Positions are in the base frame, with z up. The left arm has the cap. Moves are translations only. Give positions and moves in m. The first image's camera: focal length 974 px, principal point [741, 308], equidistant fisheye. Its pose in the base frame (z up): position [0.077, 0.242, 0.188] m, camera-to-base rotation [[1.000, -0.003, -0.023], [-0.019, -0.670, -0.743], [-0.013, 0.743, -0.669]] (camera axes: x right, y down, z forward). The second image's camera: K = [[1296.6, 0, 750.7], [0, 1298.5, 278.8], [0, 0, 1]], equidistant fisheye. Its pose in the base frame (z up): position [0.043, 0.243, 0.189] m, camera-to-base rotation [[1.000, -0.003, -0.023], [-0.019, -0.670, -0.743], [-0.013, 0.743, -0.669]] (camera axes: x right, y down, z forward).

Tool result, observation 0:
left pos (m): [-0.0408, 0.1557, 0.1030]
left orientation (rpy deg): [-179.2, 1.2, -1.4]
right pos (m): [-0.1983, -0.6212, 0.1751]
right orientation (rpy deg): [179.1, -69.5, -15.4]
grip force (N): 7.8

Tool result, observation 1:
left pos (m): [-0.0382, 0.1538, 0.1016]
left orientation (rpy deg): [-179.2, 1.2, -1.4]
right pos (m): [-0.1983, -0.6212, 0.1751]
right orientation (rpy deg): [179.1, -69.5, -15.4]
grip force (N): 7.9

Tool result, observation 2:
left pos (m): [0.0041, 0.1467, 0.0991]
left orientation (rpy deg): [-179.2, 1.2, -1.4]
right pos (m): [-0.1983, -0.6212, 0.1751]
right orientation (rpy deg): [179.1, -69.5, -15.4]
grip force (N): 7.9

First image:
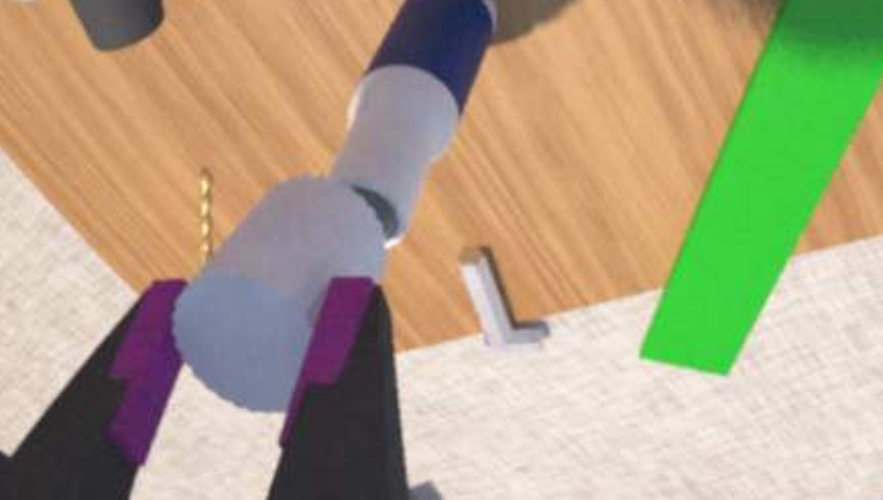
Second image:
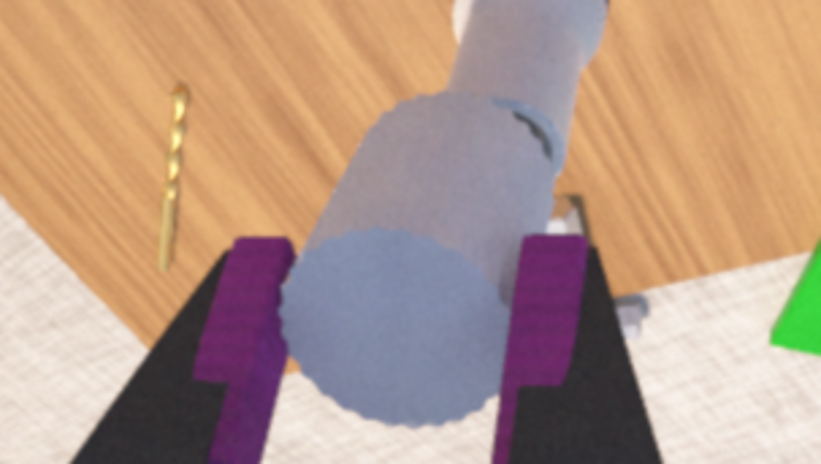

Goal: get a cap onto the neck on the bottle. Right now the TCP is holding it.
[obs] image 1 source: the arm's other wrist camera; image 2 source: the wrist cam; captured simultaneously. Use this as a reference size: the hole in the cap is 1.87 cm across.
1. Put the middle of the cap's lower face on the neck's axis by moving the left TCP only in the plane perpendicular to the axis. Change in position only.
[0.0032, -0.0041, 0.0000]
